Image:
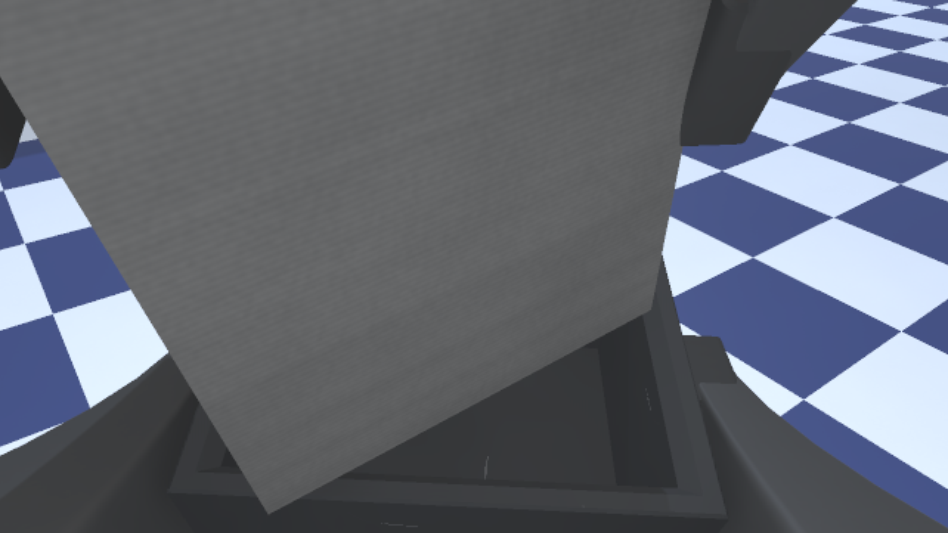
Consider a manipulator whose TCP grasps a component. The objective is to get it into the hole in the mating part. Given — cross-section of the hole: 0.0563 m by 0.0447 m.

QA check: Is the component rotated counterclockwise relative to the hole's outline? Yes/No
Yes
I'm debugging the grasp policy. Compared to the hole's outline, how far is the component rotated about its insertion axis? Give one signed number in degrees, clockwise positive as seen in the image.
-33°
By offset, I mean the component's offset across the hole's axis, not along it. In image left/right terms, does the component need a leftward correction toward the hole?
No
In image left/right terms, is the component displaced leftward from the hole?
Yes
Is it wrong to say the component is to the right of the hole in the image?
Yes
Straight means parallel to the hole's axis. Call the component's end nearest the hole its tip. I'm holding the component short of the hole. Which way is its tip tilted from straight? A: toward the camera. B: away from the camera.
A
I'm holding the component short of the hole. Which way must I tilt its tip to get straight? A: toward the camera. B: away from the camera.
B
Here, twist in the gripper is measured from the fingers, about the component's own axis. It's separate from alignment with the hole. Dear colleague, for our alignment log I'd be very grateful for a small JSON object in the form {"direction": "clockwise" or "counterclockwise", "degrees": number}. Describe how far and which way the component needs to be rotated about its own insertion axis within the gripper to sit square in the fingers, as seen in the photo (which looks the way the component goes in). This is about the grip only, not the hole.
{"direction": "clockwise", "degrees": 25}
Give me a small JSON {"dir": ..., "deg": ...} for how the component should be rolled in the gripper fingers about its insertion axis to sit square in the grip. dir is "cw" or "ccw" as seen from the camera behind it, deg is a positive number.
{"dir": "cw", "deg": 25}
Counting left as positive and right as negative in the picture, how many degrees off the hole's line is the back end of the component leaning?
7°
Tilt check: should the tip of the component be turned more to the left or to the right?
left
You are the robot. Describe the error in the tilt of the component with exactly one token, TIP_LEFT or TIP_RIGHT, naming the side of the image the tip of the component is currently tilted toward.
TIP_RIGHT
